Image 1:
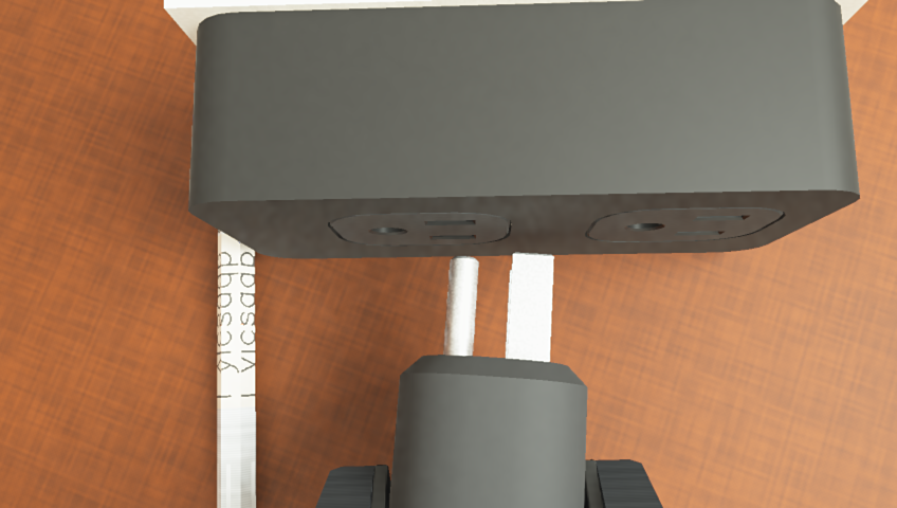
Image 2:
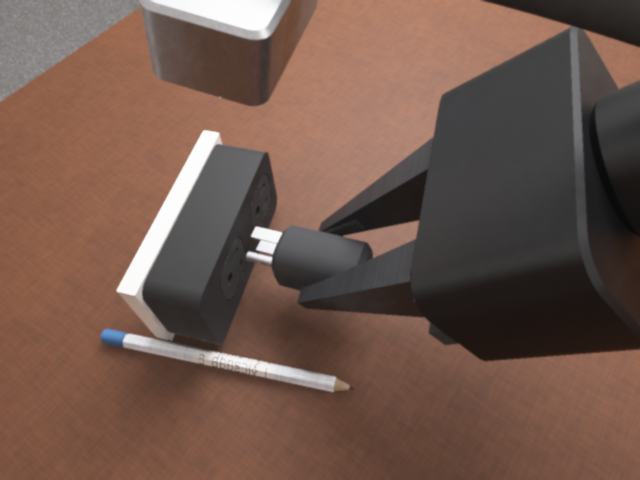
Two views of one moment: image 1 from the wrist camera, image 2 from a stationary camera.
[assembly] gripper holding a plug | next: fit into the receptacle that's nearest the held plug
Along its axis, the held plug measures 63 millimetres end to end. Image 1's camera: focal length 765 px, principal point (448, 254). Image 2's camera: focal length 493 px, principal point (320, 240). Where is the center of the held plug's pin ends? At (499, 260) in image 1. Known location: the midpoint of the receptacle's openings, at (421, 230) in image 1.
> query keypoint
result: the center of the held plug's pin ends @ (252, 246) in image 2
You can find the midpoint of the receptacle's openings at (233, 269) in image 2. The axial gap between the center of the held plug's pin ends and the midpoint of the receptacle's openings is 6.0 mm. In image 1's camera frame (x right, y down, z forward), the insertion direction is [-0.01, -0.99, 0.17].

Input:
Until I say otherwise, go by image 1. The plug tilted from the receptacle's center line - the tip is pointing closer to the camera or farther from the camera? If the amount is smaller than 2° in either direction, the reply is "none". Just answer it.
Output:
Farther
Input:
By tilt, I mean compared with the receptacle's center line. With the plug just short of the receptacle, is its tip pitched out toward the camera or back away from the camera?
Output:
Back away from the camera
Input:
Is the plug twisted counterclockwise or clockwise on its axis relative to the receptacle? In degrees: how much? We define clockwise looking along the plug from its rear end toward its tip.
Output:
0.0°
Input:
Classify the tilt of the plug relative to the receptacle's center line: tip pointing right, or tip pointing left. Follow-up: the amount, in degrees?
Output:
Right, 4.5°
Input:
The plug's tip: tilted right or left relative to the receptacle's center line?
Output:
Right
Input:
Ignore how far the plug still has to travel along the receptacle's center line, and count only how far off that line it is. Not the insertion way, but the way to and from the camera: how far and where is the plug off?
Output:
4.0 mm too close to the camera
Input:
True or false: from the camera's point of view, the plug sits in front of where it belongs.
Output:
True
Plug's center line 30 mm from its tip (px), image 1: (489, 446)
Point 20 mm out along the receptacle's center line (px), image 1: (422, 347)
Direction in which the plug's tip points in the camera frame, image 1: [0.07, -0.97, 0.22]
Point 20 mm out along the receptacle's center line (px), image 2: (270, 277)
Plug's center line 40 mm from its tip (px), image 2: (323, 264)
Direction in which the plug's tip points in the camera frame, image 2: [-0.94, -0.22, 0.27]
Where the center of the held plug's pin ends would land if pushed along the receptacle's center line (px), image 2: (241, 244)
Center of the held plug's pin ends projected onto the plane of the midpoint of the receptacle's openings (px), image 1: (499, 225)
